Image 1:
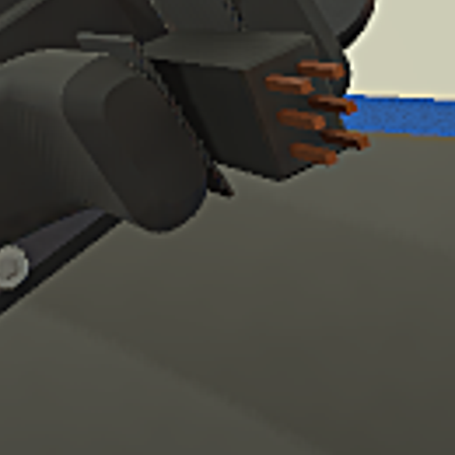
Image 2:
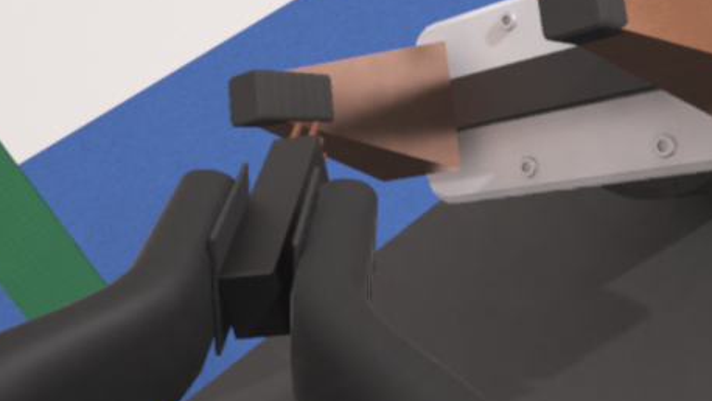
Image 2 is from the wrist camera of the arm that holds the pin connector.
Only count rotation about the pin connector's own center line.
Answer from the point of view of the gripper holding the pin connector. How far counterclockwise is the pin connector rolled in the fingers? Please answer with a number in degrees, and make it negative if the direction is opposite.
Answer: 12
